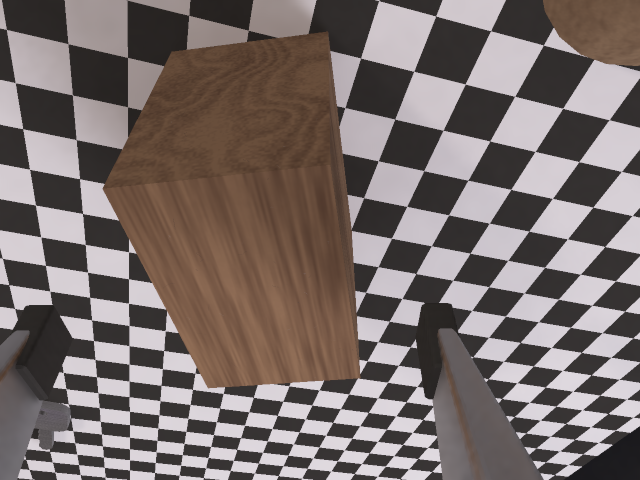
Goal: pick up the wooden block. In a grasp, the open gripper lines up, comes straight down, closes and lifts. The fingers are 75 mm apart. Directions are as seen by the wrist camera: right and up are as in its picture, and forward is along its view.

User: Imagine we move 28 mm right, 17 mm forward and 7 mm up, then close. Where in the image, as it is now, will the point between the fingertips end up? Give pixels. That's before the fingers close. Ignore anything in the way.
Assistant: (365, 281)

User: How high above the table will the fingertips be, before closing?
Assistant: 34 mm

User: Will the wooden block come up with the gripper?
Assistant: No

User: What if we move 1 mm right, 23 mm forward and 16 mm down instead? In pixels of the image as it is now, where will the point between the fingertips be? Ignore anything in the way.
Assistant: (256, 369)

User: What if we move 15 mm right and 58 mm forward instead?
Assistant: (314, 293)
